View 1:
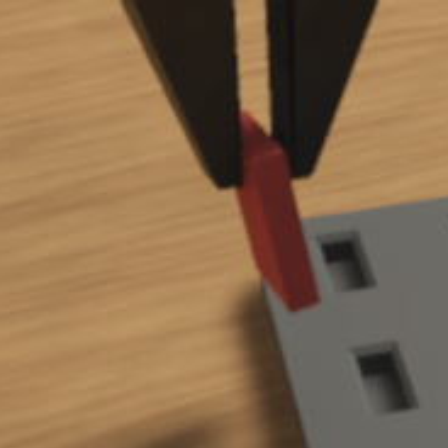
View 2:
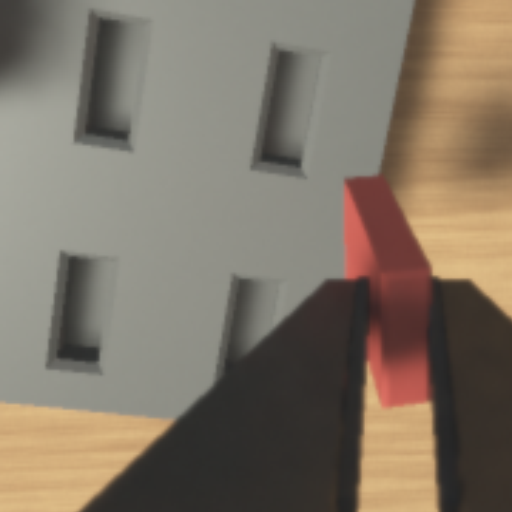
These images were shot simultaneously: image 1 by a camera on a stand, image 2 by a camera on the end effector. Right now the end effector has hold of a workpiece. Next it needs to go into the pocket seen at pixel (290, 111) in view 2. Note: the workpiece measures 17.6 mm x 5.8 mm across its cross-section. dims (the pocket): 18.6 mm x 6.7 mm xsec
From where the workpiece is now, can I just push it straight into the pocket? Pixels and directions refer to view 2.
Not yet. Tilt the workpiece's tail end 4 deg left and 4 deg closer to the camera, pivoting on its tip. Turn it 12 deg clockwise, as seen from its tail end. Move the workpiece 0.9 cm left and 1.6 cm closer to the camera. Then guide it straight in.

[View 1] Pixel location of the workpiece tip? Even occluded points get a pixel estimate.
(288, 287)

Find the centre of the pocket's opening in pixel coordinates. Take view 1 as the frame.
(382, 377)

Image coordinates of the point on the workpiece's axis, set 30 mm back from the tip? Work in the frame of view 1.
(249, 135)

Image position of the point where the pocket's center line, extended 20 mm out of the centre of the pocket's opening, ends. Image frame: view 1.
(372, 283)

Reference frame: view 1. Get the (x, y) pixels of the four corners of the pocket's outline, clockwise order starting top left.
(354, 351), (390, 345), (411, 405), (373, 411)

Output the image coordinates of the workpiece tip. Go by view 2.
(363, 230)

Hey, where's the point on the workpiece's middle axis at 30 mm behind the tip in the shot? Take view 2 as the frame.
(406, 340)

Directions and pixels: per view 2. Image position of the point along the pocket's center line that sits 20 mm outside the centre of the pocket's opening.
(290, 146)

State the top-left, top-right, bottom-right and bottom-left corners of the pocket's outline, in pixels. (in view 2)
(279, 50), (321, 58), (301, 170), (259, 163)

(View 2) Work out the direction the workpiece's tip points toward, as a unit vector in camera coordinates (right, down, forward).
[-0.20, -0.29, 0.94]

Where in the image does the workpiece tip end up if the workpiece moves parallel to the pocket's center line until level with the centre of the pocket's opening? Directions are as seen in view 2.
(356, 199)

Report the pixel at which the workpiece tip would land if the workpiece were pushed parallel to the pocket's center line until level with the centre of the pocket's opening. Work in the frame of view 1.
(297, 349)

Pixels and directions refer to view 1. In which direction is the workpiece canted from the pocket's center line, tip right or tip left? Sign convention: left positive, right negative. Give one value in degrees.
-5

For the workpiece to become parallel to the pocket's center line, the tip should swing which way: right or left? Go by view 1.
left

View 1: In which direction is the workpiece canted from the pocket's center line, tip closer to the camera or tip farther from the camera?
closer
